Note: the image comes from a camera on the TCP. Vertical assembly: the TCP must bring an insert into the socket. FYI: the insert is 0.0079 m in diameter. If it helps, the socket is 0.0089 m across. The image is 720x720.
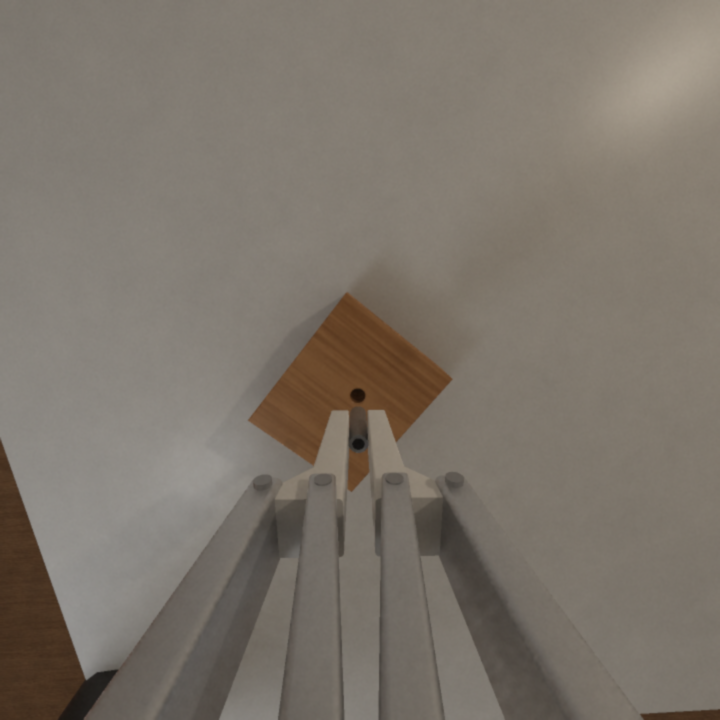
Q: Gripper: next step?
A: It's lined up and straight, so slide it straight in.
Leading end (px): (358, 413)
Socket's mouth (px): (357, 396)
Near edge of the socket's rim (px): (357, 388)
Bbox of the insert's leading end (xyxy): [349, 406, 366, 421]
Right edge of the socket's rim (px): (365, 396)
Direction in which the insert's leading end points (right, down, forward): [-0.01, -0.23, 0.97]
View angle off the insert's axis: 23°
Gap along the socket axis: 26 mm
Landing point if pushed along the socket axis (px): (357, 395)
